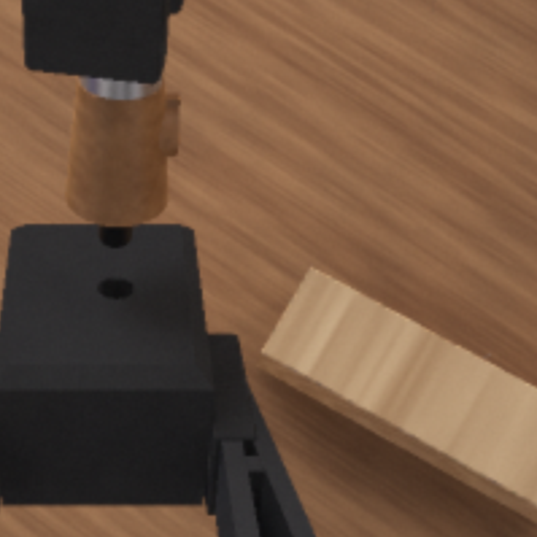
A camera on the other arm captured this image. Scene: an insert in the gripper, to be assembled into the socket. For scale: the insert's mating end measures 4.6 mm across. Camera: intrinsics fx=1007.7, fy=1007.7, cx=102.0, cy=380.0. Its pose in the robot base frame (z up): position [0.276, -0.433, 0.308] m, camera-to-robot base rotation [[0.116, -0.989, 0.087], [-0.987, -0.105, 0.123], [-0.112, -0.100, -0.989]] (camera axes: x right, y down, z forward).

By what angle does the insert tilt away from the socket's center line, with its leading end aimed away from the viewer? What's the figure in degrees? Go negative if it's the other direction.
5

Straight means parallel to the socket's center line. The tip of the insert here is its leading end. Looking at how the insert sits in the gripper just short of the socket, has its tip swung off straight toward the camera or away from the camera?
Its tip has swung 5° away from the camera.

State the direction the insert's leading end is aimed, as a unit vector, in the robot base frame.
[-0.64, 0.03, -0.77]

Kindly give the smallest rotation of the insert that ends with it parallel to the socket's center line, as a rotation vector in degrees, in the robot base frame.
[-1, 5, 1]

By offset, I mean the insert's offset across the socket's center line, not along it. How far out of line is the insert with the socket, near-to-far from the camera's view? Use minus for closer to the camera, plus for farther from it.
-1.1 mm

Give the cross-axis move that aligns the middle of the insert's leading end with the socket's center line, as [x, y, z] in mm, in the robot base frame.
[0.8, -0.1, -0.8]
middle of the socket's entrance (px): (116, 287)
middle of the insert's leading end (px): (115, 239)
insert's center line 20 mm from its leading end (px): (120, 106)
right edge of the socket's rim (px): (134, 287)
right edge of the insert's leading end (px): (129, 239)
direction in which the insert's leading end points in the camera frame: [-0.02, 0.70, 0.71]
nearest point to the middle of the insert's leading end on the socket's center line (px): (117, 234)
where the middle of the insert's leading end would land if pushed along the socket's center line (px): (114, 292)
